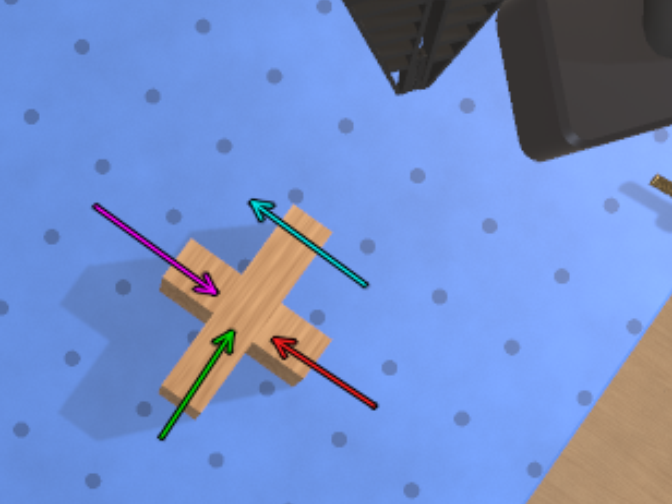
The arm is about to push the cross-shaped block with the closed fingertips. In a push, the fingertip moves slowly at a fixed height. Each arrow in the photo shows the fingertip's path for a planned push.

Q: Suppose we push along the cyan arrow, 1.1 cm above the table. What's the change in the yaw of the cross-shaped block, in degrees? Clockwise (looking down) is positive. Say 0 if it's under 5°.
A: -46
